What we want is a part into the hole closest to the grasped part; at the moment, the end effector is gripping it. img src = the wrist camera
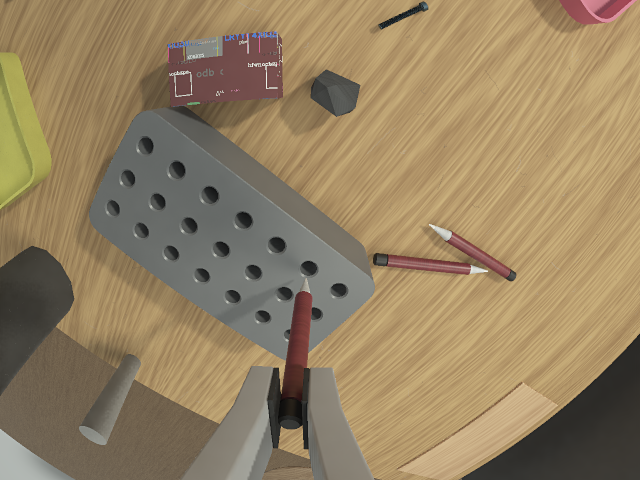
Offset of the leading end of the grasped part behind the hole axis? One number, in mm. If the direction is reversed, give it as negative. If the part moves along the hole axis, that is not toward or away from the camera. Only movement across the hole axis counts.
2.3
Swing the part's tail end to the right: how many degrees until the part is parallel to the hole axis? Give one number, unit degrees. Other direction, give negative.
1
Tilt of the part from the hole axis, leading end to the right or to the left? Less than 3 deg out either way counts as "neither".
neither
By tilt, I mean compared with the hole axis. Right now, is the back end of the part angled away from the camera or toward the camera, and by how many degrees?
Away from the camera, 2 degrees
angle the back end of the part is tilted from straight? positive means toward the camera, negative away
-2°
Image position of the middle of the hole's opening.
(308, 269)
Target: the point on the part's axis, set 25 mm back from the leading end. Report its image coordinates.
(302, 307)
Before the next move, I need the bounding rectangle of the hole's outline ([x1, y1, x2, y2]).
[299, 261, 316, 276]
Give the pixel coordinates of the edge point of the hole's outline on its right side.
(316, 269)
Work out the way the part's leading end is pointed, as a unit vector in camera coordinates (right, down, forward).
[0.03, -0.45, 0.89]
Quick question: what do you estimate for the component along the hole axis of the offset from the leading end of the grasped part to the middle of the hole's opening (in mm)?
6.2
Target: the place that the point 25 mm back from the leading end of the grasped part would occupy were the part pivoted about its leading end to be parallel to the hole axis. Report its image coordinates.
(304, 305)
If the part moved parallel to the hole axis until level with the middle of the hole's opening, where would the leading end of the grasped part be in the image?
(306, 272)
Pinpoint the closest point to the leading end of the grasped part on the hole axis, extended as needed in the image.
(308, 275)
